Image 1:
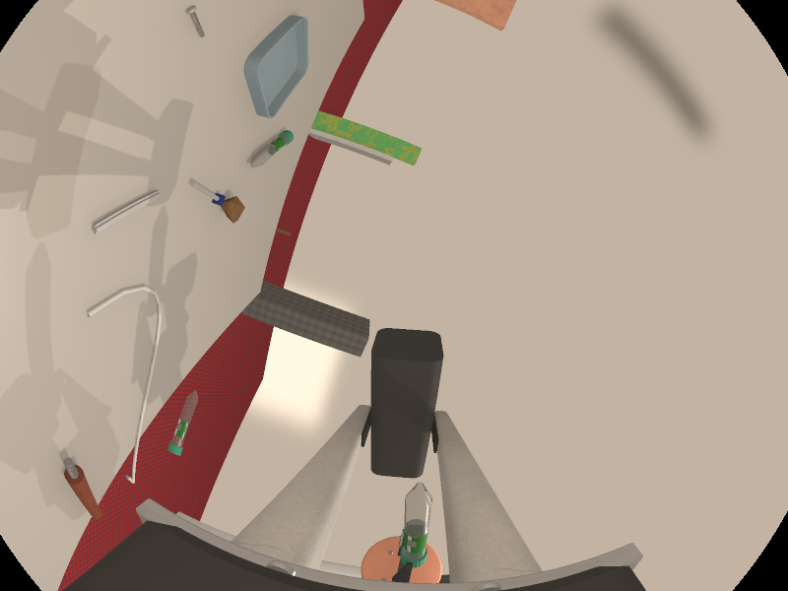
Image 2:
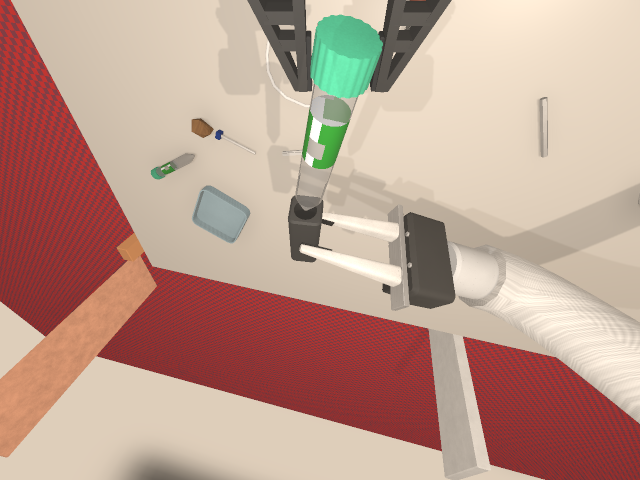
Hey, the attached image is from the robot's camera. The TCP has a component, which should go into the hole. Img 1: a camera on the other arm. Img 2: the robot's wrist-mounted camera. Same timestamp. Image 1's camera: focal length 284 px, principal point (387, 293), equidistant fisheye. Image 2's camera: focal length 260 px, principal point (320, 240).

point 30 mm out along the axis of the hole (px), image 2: (306, 186)
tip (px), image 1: (419, 484)
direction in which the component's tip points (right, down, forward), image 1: [-0.02, -0.98, -0.19]
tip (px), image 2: (305, 207)
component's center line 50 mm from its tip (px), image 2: (317, 160)
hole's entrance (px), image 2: (305, 209)
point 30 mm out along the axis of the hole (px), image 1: (396, 486)
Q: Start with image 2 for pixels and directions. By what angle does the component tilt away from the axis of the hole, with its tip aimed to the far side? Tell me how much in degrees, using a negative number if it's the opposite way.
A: +5
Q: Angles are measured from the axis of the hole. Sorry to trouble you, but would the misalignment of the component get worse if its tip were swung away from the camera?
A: Yes
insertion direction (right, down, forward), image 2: [-0.07, 0.46, 0.88]
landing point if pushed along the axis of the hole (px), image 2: (305, 224)
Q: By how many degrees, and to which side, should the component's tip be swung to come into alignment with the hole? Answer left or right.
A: 6 degrees, right
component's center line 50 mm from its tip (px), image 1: (416, 525)
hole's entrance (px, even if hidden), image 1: (399, 459)
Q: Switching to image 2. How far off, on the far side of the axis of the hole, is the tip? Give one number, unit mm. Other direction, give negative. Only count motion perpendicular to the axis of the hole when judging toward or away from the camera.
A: -13.9
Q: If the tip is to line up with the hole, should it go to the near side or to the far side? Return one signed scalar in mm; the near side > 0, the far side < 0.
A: -13.9
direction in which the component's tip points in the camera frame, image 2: [-0.18, 0.38, 0.91]
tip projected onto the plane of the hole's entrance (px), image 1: (424, 462)
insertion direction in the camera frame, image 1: [0.04, -0.95, -0.31]
